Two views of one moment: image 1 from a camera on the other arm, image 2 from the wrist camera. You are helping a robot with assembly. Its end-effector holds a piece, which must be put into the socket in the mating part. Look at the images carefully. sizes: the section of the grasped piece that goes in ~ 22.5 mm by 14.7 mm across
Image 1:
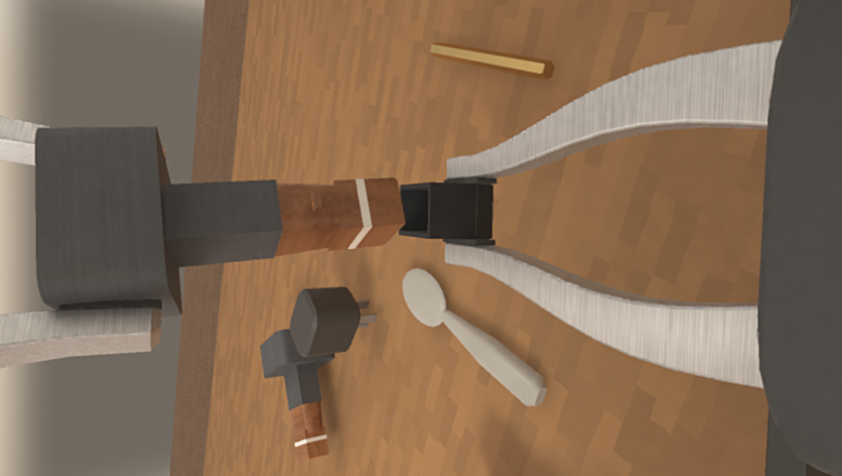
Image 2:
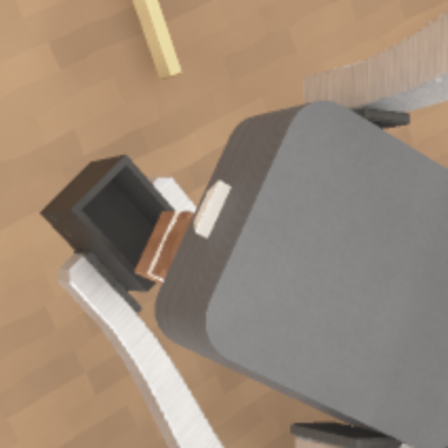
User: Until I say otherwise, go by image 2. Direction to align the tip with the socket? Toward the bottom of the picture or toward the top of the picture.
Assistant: Up
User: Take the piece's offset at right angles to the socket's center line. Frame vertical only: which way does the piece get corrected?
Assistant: Toward the top
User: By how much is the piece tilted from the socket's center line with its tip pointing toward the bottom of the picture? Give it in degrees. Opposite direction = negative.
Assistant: -1
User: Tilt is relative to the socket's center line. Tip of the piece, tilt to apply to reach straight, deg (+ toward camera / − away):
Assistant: 5°
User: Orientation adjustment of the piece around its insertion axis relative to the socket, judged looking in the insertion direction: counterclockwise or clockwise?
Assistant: clockwise
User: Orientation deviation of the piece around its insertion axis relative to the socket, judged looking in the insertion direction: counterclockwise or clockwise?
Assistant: counterclockwise
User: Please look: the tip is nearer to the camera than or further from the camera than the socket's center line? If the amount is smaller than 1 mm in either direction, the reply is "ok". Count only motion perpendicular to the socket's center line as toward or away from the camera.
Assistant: Further
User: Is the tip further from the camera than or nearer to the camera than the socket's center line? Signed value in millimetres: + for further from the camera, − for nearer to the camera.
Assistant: 7.3
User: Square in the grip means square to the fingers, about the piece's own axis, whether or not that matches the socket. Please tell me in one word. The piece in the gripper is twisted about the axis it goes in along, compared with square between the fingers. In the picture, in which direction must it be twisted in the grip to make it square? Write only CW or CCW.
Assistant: CCW
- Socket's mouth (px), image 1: [413, 210]
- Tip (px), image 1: [391, 213]
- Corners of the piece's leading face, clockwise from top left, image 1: [397, 179], [405, 223], [385, 243], [378, 204]
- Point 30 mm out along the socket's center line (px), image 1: [328, 208]
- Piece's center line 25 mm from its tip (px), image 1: [311, 218]
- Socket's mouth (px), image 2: [137, 223]
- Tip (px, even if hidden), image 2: [190, 263]
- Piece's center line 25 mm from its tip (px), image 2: [231, 267]
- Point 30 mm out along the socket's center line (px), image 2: [192, 220]
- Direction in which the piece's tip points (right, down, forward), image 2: [-0.39, -0.08, 0.92]
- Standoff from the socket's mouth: 12.9 mm
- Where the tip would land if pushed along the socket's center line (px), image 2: [167, 263]
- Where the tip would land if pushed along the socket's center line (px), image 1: [428, 213]
